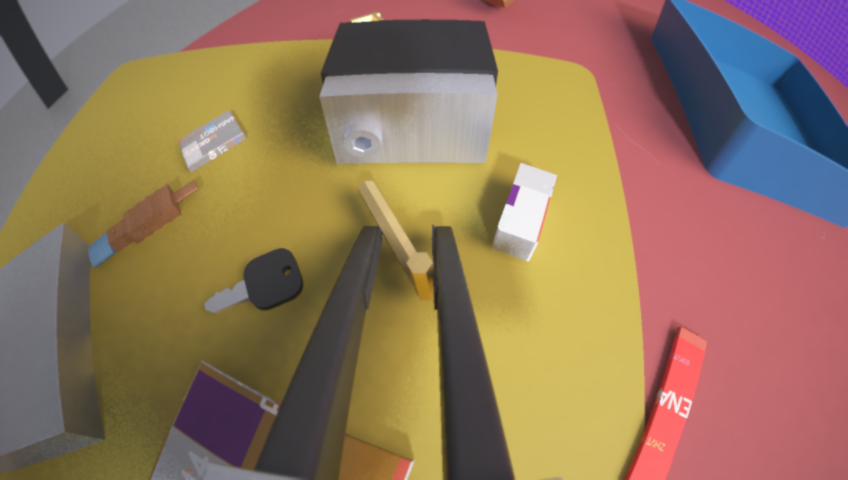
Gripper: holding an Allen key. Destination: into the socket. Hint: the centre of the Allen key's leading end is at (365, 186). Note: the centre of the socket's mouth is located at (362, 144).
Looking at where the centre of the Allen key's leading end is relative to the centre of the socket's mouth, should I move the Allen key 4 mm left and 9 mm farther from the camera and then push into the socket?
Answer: Not yet. That move goes the wrong way. Swing the Allen key's rear end 27 degrees left and 9 degrees farther from the camera, pivoting on its tip. Roll it 6 degrees clockwise, as seen from its rear end. Move the Allen key 4 mm left and 9 mm closer to the camera. Then slide it straight in.
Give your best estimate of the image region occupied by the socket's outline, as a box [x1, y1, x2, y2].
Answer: [352, 137, 371, 150]
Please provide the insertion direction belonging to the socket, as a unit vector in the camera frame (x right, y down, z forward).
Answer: [0.00, -0.86, 0.51]
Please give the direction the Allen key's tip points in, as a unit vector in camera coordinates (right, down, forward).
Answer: [-0.47, -0.73, 0.49]
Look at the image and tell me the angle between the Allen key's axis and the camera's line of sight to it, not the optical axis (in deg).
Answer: 49 degrees
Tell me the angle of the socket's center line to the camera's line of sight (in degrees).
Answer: 45 degrees
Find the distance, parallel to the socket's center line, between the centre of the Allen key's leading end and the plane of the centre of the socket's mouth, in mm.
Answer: 15 mm
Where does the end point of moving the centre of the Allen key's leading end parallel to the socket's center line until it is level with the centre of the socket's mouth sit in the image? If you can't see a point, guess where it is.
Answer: (369, 159)
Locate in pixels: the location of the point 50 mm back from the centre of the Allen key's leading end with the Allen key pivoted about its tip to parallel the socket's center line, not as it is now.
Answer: (354, 304)
